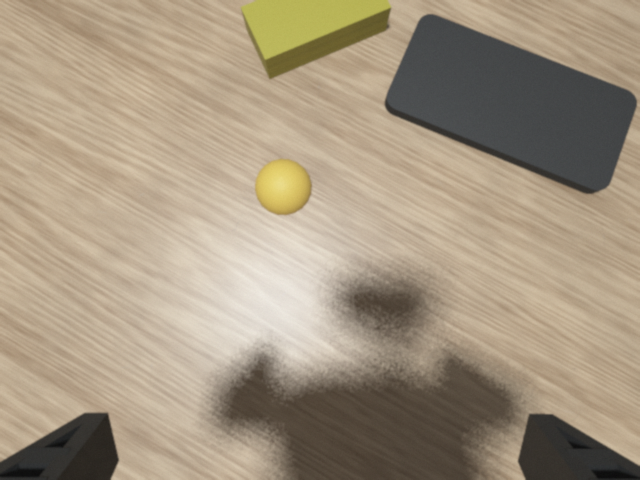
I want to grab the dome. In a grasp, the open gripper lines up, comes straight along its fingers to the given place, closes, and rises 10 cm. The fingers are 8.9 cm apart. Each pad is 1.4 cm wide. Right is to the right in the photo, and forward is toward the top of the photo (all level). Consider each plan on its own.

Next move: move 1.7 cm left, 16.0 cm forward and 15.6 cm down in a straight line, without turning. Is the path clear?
Yes

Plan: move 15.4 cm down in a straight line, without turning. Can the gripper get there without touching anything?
Yes.

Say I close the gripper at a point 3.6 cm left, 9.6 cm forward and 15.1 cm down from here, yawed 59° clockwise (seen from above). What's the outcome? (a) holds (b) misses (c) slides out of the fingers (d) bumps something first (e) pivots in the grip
b

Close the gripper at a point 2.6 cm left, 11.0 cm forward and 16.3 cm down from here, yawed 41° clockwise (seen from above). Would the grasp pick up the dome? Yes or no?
Yes
